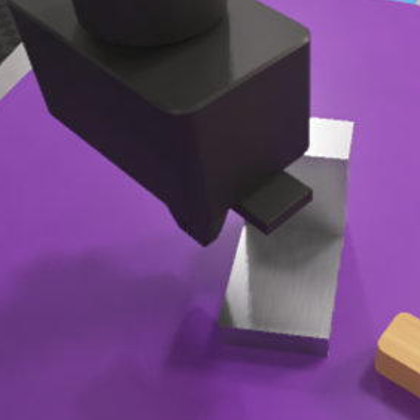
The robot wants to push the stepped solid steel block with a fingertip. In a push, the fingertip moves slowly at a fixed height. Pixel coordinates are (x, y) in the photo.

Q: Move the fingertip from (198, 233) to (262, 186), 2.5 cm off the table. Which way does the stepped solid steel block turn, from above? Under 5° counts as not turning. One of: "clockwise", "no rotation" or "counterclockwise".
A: clockwise

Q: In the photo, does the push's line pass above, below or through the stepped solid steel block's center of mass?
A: Above it

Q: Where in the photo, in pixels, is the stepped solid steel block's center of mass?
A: (292, 223)

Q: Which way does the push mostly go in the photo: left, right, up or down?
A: right
